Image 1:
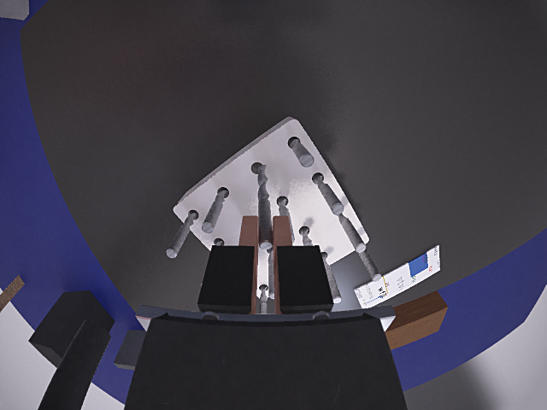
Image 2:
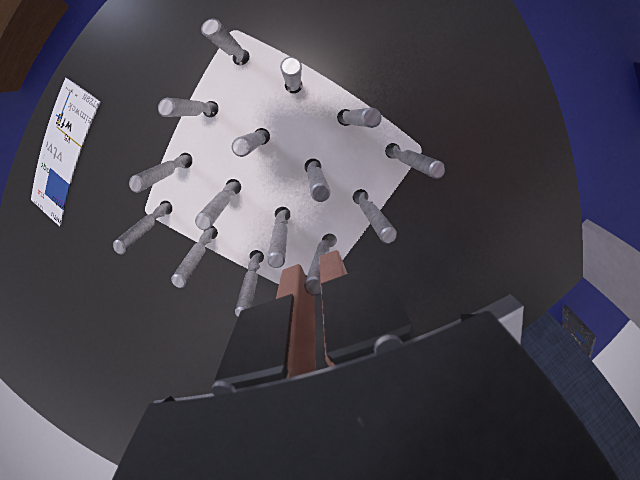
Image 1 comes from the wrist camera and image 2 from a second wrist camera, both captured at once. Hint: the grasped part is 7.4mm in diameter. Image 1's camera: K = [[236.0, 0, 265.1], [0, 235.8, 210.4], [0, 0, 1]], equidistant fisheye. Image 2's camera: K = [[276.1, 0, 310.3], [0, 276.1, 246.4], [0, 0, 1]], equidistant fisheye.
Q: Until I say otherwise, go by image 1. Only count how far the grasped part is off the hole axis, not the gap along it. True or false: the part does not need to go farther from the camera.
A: False

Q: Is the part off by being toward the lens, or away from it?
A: Toward the lens, 1 mm.

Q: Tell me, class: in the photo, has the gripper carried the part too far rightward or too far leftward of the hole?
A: It has carried it too far rightward.

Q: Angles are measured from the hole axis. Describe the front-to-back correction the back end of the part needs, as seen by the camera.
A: Leaning toward the camera

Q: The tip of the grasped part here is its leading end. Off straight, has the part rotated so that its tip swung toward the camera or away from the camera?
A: Toward the camera

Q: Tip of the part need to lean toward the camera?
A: No

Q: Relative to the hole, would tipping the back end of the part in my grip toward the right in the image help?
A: No

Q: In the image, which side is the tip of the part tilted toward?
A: Left

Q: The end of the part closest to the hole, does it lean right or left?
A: It leans left.
